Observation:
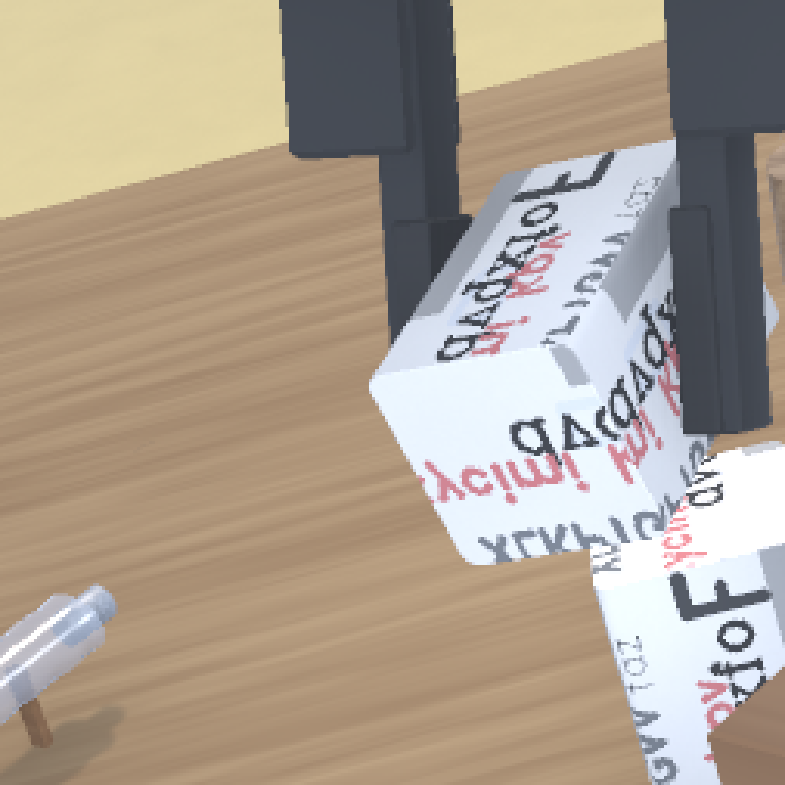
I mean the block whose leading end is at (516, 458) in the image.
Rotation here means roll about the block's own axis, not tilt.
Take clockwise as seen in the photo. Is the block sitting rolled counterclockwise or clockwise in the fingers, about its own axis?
counterclockwise

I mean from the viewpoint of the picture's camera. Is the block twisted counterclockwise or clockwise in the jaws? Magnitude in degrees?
9 degrees counterclockwise

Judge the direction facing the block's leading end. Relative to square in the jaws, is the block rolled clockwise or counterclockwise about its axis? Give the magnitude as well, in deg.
9 degrees counterclockwise

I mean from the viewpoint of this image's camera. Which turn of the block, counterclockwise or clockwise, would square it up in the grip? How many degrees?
9 degrees clockwise
